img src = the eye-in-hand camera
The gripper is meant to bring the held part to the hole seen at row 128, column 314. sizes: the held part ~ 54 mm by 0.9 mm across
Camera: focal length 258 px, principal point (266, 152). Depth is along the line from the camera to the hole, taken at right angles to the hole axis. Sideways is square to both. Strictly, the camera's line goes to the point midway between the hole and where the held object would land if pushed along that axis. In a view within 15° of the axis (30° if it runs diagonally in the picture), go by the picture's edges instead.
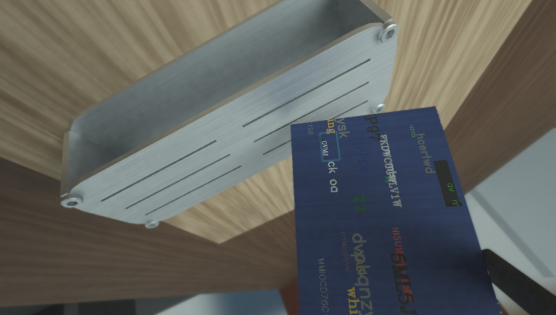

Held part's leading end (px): (358, 116)
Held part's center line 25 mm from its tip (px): (369, 177)
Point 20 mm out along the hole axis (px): (335, 162)
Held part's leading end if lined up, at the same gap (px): (327, 149)
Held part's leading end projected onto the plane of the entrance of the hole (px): (342, 94)
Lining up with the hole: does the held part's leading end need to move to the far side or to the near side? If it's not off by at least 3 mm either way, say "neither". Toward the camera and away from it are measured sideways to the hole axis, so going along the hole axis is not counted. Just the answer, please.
Far side
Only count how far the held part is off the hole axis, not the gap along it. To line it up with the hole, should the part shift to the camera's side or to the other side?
the other side
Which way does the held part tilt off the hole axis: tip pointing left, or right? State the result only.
Right
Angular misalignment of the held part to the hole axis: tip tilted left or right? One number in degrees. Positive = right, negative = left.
23
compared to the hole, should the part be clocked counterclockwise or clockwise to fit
counterclockwise
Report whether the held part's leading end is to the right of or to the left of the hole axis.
Right
